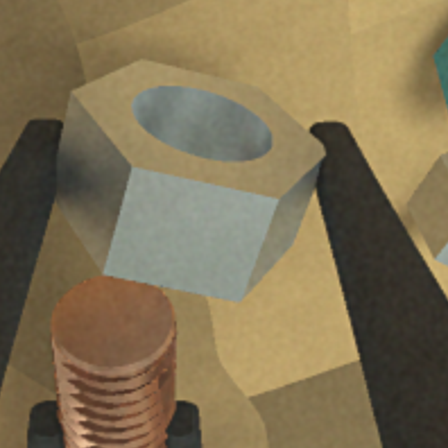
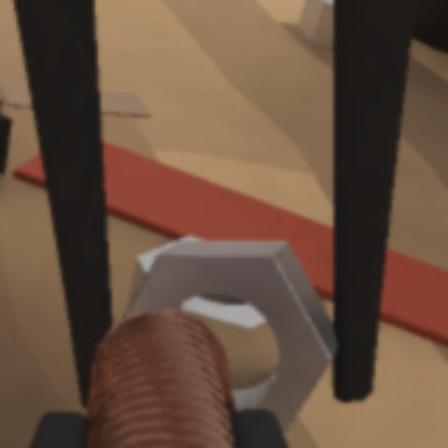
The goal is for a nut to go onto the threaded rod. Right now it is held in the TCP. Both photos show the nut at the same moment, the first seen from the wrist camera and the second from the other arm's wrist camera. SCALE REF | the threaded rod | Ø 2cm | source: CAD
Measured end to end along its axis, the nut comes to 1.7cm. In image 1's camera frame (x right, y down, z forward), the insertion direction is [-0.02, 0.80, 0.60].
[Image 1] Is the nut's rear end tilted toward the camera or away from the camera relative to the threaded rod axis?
away
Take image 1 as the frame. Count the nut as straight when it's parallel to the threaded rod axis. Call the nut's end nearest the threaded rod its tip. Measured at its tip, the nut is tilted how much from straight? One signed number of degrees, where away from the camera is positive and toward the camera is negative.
-9°
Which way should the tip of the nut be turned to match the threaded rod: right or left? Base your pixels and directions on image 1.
Right
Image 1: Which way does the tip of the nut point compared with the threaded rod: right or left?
Left
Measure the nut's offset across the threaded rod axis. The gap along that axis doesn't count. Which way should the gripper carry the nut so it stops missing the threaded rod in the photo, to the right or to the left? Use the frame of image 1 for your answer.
It should carry it to the left.
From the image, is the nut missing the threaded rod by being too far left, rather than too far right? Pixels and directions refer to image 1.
No
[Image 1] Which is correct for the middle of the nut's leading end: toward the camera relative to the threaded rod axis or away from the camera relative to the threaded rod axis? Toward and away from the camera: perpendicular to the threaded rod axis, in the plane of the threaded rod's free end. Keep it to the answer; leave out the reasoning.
away
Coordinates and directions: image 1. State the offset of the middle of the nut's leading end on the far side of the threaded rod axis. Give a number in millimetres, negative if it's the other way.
4
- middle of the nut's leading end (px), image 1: (172, 220)
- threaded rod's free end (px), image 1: (113, 318)
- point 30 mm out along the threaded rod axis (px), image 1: (107, 168)
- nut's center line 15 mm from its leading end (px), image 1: (199, 133)
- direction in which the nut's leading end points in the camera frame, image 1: [-0.25, 0.86, 0.45]
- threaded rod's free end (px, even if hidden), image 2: (160, 370)
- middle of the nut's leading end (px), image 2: (215, 356)
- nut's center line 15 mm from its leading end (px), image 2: (231, 336)
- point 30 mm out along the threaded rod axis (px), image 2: (159, 300)
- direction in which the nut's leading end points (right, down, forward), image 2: [-0.23, 0.31, -0.92]
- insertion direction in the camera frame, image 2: [0.00, 0.46, -0.89]
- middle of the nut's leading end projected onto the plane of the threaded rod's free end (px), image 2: (221, 399)
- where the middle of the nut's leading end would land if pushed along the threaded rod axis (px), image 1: (170, 294)
